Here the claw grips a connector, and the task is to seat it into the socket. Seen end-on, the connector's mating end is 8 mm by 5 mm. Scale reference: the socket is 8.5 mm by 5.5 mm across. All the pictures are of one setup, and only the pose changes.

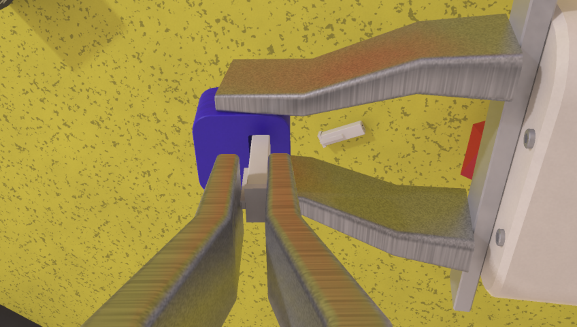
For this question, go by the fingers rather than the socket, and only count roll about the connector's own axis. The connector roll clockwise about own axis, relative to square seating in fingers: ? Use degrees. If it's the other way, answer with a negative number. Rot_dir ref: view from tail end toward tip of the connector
0
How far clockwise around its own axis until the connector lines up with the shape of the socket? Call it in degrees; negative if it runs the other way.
0
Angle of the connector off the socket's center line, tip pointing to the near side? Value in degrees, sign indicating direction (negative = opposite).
-7
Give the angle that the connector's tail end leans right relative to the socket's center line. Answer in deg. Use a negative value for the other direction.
0
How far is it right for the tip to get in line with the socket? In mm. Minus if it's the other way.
-0.9
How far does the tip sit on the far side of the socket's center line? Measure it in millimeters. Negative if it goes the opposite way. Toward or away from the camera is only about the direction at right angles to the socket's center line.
-2.7
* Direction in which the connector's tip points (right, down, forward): [-0.01, -0.49, 0.87]

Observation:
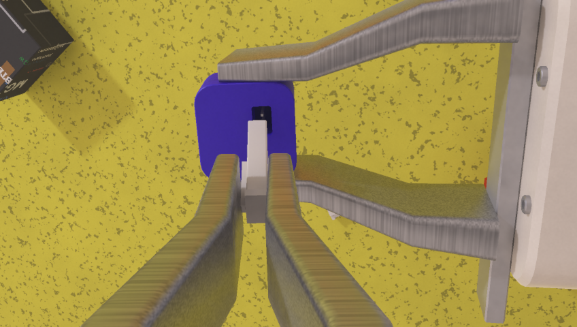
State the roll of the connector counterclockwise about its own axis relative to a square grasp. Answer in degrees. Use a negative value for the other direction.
0
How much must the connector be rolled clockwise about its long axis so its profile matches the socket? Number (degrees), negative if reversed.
-2
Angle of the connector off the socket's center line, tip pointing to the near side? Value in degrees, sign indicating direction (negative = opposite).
20
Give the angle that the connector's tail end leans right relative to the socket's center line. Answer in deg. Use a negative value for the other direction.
5
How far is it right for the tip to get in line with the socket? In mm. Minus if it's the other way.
0.7
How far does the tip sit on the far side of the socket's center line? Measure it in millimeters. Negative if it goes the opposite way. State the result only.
2.0
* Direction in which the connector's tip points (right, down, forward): [-0.04, -0.67, 0.74]

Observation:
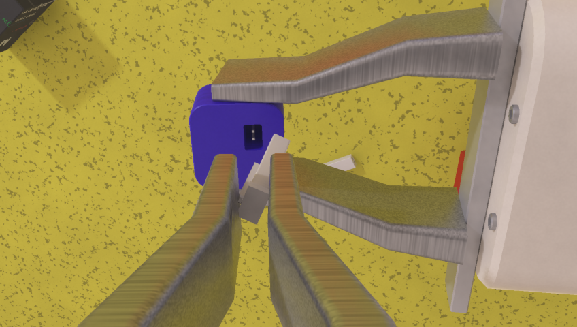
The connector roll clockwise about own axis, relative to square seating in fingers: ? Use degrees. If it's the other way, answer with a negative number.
22
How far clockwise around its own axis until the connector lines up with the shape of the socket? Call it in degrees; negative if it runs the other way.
-22
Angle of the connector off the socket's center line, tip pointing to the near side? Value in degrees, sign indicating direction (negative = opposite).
1
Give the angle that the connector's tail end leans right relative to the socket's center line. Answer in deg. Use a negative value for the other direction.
-12
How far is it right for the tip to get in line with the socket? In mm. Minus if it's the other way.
-7.1
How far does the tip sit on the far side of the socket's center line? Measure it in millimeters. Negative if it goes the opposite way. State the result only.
-2.0
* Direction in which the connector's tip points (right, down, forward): [0.18, -0.48, 0.86]

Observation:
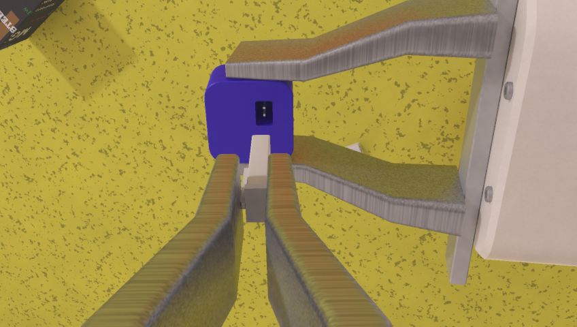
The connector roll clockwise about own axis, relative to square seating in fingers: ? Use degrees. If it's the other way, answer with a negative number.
0
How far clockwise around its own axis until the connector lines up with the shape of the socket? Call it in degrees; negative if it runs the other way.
0
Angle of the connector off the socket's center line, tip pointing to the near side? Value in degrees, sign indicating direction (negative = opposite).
0
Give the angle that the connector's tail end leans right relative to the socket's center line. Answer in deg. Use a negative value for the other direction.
0
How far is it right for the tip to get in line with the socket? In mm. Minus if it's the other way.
0.0
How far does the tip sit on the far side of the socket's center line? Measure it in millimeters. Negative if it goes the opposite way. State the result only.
0.0
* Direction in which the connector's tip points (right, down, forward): [-0.01, -0.49, 0.87]

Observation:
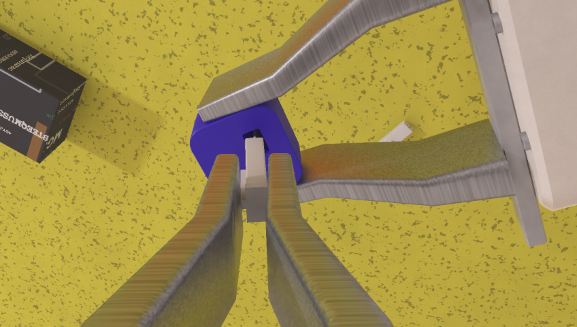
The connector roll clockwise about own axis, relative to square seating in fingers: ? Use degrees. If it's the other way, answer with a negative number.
0
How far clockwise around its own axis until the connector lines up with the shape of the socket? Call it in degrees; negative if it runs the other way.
-22
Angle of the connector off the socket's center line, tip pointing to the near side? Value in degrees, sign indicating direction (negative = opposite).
-1
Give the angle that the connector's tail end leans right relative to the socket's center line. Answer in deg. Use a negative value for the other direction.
2
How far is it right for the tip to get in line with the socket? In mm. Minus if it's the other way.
0.3
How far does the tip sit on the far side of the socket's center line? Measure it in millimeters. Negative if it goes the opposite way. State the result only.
-1.4
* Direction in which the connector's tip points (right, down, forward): [-0.08, -0.45, 0.89]

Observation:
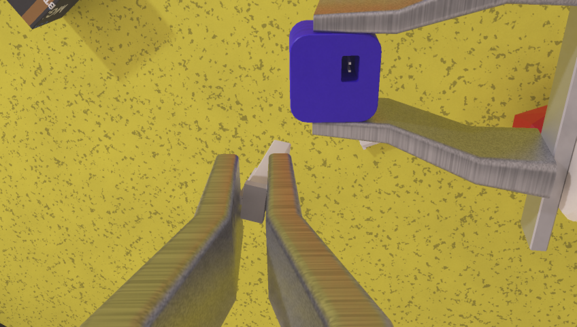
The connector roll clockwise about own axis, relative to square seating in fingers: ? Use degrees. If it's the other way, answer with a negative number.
9
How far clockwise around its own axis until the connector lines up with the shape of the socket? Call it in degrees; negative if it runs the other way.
-9
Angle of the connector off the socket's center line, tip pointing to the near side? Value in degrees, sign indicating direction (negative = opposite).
-6
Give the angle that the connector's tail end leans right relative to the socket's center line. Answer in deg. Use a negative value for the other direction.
-12
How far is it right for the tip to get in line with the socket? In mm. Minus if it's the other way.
23.2
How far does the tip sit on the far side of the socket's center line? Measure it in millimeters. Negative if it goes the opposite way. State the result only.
13.0
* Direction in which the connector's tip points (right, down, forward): [0.21, -0.41, 0.89]

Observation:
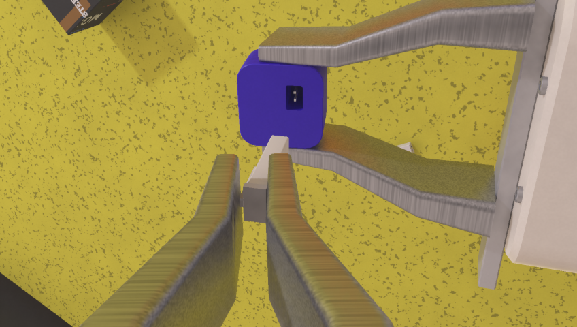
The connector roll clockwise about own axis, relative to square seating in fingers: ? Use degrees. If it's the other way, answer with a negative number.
2
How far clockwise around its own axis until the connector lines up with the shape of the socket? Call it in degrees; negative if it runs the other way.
-2
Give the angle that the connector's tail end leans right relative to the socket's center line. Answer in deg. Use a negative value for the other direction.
-3
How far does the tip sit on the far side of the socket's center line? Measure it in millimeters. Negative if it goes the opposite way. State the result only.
3.8
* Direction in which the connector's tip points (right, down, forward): [0.19, -0.48, 0.86]

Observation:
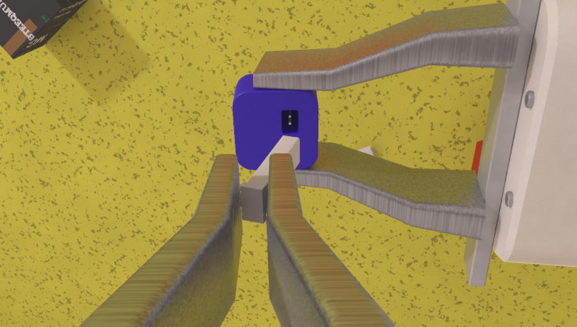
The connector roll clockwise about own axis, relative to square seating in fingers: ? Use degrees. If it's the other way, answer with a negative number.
0
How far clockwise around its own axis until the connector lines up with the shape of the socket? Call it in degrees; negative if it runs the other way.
0
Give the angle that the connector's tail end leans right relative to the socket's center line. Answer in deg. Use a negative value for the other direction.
-19
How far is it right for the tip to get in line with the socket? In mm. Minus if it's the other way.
-0.2
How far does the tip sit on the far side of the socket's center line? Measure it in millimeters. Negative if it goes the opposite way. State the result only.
-4.8
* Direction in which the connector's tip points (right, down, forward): [0.32, -0.47, 0.82]
